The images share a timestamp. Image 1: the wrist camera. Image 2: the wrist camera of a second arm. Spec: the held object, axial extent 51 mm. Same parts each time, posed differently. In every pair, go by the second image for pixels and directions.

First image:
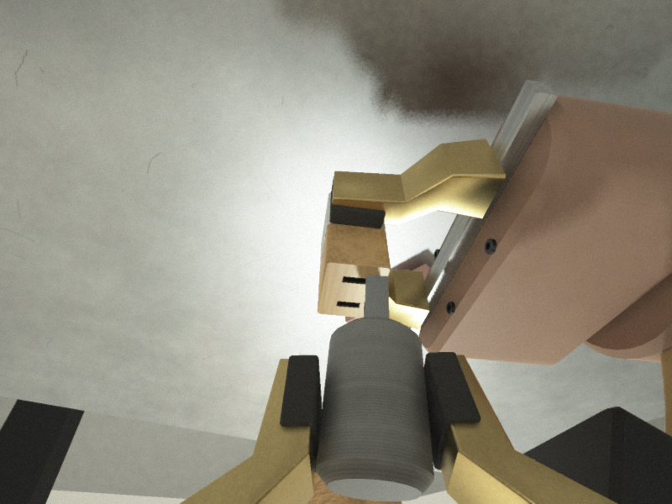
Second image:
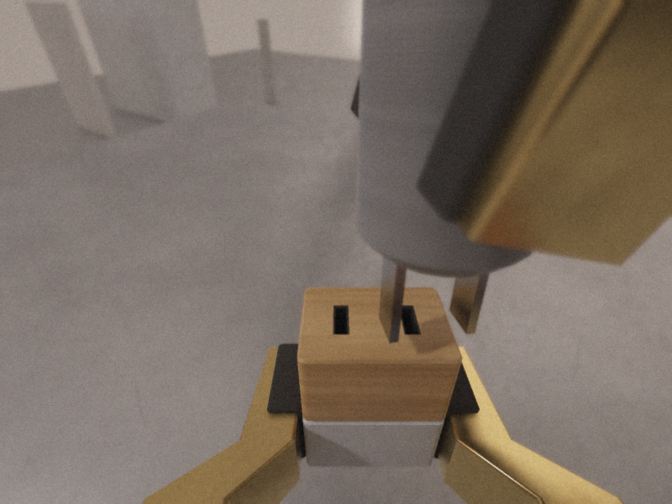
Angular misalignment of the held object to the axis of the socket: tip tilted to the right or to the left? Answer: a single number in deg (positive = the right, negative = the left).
+1
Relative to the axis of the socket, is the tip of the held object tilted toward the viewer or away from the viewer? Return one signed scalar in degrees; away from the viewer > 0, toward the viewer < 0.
-4
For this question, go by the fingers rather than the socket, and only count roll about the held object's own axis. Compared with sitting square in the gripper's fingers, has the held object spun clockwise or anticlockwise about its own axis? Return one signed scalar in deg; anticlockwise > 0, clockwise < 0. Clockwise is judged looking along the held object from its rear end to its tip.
0
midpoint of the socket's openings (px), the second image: (375, 319)
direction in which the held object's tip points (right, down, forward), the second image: [0.00, 0.88, 0.48]

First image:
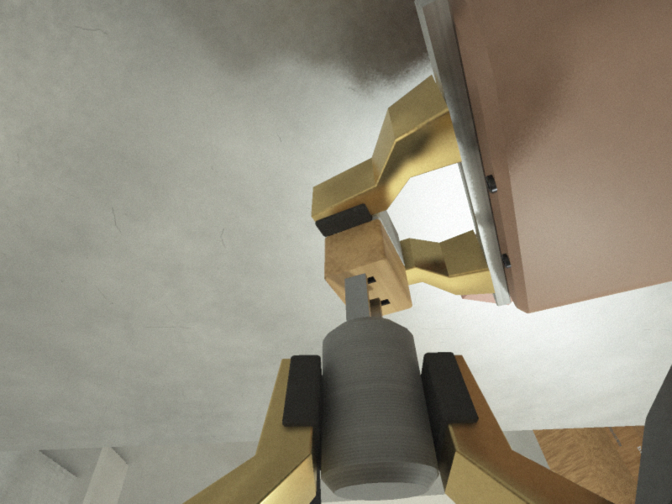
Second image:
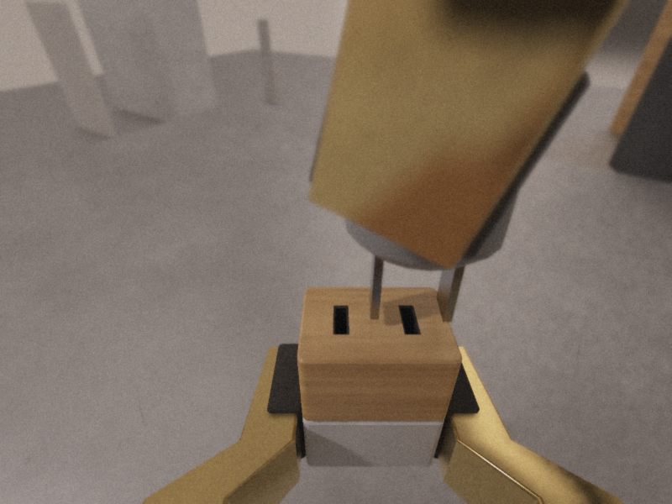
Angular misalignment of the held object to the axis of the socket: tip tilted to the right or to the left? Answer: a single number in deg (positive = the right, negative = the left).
0
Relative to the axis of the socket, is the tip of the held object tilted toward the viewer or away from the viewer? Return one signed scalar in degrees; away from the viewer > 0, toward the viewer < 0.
0
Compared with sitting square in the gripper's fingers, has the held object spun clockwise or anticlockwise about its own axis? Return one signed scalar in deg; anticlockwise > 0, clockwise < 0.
+22
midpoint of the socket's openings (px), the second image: (375, 319)
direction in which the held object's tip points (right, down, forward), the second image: [0.00, 0.84, 0.55]

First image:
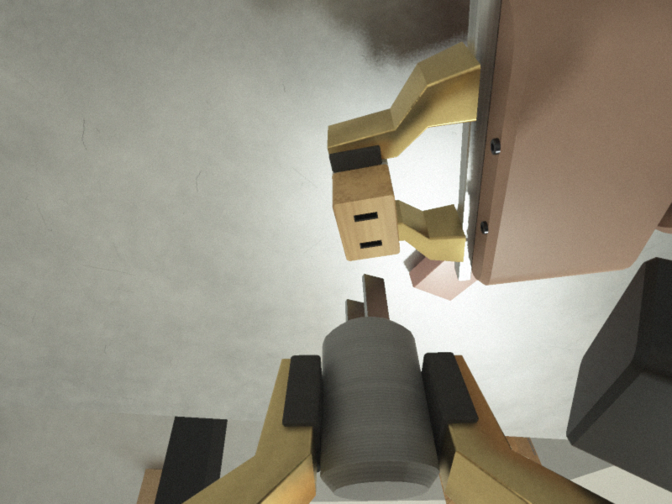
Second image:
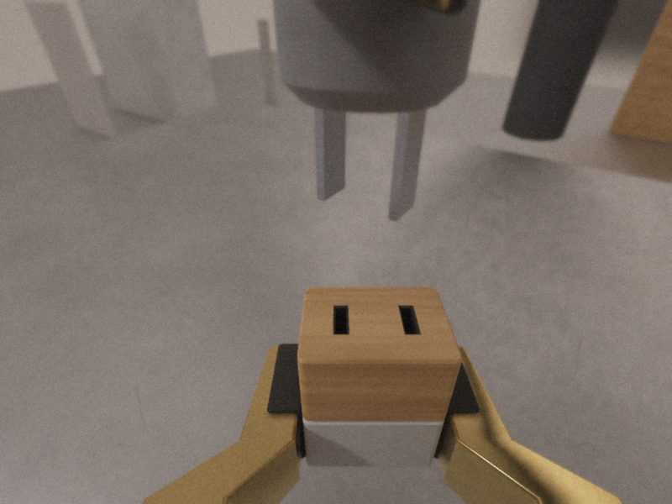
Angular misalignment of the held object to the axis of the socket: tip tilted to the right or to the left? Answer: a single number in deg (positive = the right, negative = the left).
0
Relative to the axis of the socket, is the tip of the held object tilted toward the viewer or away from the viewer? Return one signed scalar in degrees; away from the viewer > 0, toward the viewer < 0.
0
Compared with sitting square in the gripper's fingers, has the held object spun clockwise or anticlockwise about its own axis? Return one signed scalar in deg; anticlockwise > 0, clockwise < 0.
-22
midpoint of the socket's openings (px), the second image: (375, 319)
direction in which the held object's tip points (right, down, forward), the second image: [0.00, 0.84, 0.55]

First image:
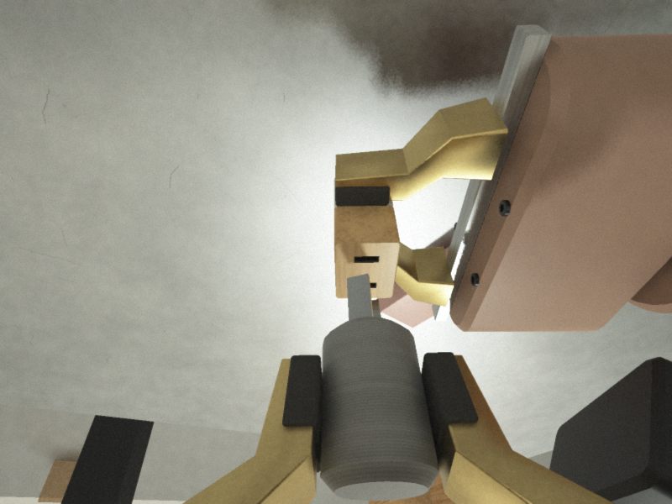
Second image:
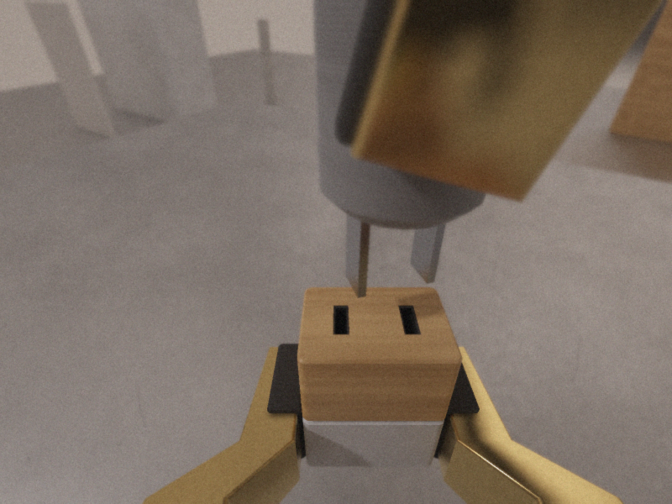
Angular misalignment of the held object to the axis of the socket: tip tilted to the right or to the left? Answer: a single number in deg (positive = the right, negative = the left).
0
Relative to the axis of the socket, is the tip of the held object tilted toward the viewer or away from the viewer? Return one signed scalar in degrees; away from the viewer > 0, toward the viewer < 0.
0
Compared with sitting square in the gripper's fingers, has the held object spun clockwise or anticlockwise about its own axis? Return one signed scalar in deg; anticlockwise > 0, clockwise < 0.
+17
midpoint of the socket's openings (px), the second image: (375, 319)
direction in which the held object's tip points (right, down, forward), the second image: [0.00, 0.83, 0.55]

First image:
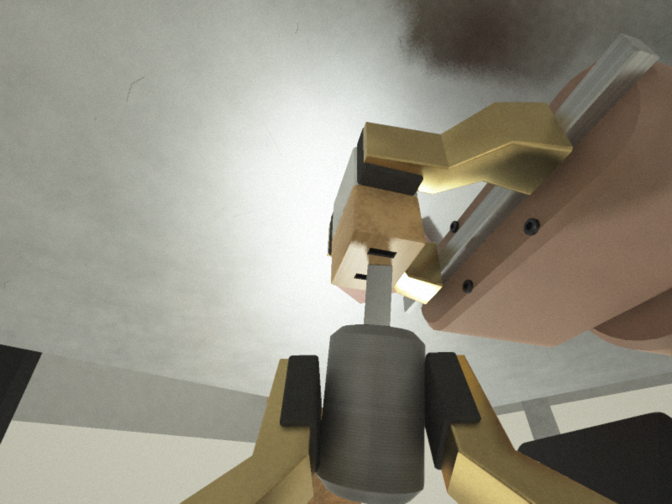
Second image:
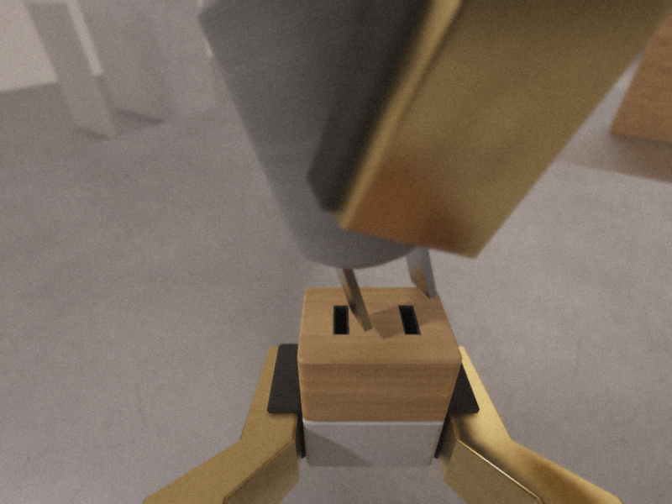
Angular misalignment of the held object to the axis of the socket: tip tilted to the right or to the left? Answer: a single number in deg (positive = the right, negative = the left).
+17
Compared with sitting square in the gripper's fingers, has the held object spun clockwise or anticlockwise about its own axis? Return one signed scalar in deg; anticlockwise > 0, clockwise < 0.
+7
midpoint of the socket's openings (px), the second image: (375, 319)
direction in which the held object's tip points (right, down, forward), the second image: [0.29, 0.80, 0.52]
